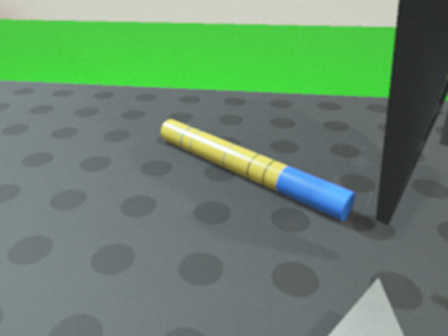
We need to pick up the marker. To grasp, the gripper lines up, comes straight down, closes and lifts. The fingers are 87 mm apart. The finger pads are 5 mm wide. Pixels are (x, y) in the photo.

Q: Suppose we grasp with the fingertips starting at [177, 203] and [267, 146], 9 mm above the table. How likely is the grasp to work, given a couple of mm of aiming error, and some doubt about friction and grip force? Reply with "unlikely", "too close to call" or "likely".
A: too close to call
